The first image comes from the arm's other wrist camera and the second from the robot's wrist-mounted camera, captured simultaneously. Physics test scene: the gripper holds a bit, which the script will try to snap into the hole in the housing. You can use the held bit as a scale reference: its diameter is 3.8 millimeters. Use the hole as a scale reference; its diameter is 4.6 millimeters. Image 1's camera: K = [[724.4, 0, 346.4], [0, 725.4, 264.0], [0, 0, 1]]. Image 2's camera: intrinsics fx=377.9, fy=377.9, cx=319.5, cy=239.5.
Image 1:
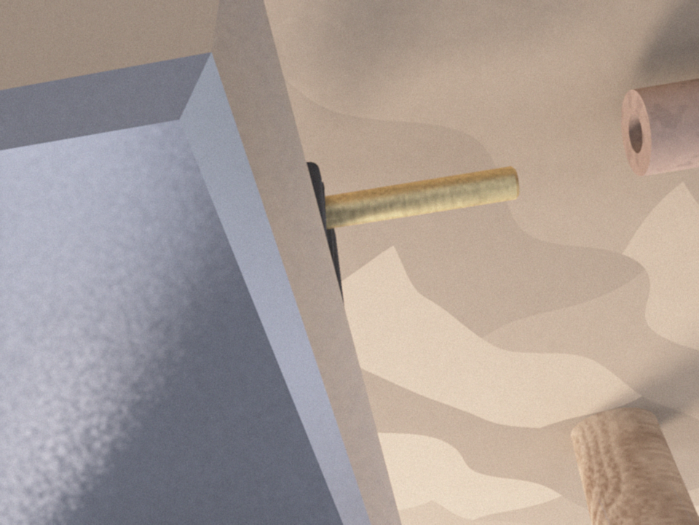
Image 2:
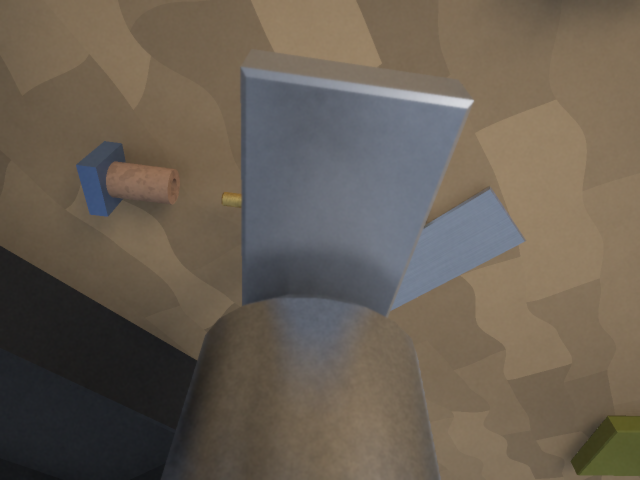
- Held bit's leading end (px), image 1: (516, 182)
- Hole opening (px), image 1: (635, 133)
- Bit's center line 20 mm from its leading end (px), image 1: (342, 210)
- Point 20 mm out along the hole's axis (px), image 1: (460, 161)
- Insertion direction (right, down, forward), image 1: [0.99, -0.15, -0.08]
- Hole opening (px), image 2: (174, 186)
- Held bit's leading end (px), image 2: (222, 198)
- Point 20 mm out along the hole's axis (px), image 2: (246, 195)
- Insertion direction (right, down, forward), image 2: [-0.99, -0.12, -0.06]
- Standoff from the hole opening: 14.3 mm
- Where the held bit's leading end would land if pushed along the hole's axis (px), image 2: (168, 192)
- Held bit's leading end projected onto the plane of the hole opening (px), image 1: (646, 161)
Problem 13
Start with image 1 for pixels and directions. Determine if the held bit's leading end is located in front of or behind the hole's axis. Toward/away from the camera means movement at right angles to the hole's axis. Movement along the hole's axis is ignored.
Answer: In front
